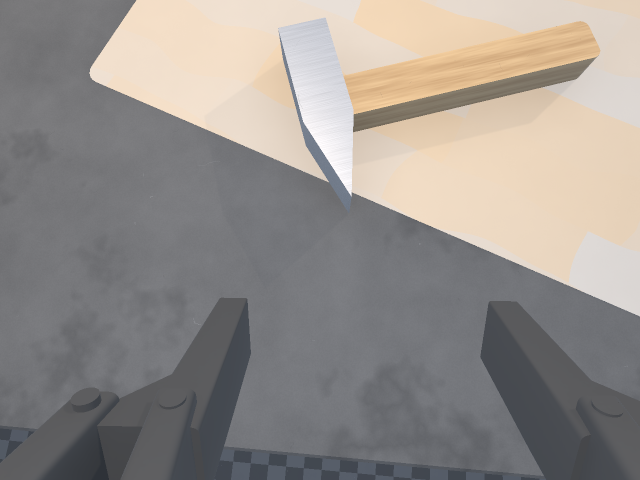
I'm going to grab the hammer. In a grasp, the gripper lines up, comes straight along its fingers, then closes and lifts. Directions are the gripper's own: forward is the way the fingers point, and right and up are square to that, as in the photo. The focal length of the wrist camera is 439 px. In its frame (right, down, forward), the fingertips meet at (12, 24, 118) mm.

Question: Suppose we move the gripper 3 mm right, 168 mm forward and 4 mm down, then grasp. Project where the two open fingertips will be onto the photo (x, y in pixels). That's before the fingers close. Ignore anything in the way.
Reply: (300, 190) and (400, 190)

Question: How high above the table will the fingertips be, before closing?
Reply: 13 mm

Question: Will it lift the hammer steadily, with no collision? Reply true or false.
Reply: false

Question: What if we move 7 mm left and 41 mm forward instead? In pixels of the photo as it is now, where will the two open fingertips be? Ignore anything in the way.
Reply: (250, 265) and (427, 266)

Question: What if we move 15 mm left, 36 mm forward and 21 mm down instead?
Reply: (229, 325) and (403, 327)

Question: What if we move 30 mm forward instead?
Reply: (265, 278) and (454, 280)

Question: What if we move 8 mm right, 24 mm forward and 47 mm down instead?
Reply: (291, 405) and (468, 408)
